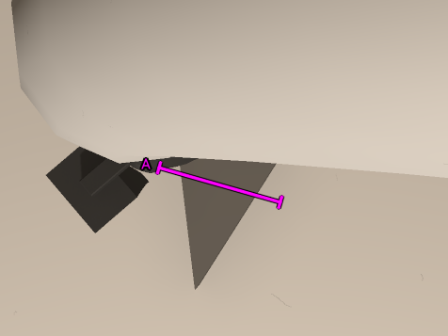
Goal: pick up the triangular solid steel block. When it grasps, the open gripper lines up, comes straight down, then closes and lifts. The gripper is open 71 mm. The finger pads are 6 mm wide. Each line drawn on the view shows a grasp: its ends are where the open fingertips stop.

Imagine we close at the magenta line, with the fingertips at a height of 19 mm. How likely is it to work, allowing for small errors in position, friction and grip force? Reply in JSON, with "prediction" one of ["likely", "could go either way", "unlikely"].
{"prediction": "likely"}
